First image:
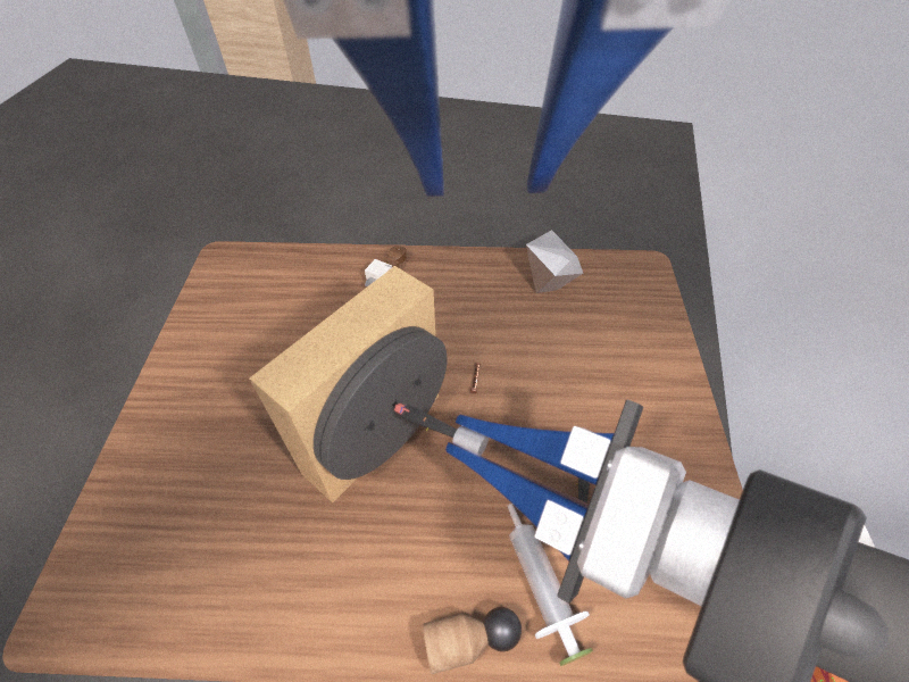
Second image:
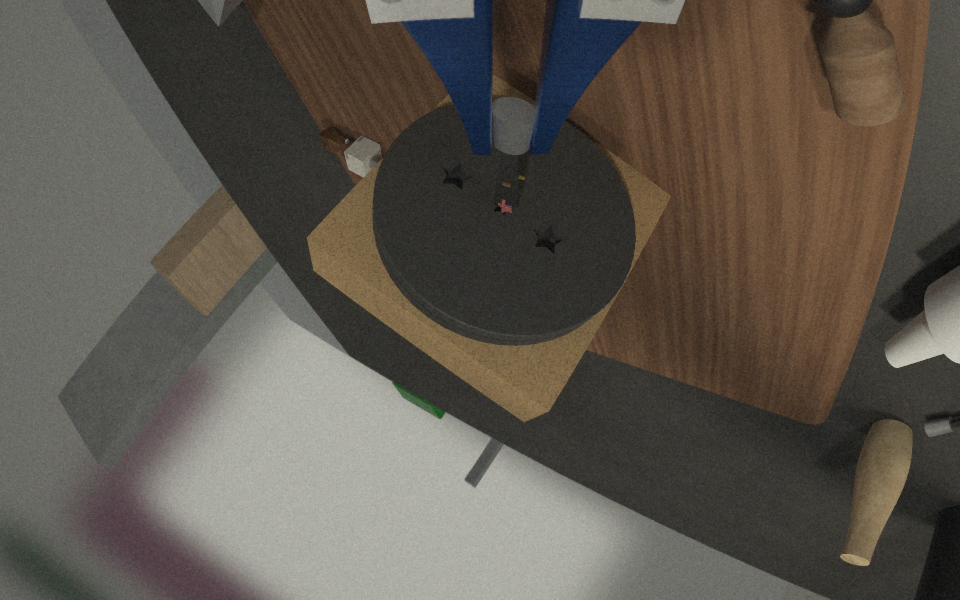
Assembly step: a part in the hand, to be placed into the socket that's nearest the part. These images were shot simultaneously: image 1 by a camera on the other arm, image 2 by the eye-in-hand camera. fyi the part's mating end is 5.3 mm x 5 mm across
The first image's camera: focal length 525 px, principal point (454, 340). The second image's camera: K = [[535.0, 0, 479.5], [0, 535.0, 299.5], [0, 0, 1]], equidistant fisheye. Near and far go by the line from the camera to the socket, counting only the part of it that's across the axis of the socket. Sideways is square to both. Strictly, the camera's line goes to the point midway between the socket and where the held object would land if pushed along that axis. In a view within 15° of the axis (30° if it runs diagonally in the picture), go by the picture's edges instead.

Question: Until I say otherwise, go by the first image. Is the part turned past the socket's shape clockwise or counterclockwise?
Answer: counterclockwise
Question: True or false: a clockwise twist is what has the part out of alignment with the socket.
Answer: False
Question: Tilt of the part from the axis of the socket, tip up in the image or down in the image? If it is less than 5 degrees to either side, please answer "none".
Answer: Down
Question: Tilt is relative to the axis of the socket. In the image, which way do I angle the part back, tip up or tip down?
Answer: Tip up
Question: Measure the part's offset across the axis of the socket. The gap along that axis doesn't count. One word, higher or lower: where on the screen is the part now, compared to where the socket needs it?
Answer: lower
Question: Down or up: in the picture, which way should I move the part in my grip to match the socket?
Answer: up
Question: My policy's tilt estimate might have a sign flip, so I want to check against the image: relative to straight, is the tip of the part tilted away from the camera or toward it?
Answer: The tip is tilted away from the camera.
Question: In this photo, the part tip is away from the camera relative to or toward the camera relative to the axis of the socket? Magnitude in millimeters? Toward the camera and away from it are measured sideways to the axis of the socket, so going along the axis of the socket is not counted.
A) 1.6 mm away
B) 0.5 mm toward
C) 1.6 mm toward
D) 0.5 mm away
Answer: C
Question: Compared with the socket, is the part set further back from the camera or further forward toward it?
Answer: Further forward
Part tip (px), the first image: (397, 407)
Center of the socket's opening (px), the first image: (395, 403)
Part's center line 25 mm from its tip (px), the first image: (434, 424)
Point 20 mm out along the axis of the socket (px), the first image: (422, 423)
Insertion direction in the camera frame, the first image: [-0.77, -0.50, 0.40]
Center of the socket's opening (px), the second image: (501, 206)
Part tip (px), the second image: (506, 207)
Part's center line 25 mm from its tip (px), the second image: (509, 170)
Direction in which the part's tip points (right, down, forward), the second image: [0.01, 0.27, 0.96]
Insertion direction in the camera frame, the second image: [-0.20, 0.34, 0.92]
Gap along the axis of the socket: 3.0 mm
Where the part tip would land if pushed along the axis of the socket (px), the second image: (503, 211)
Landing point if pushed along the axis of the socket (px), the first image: (393, 404)
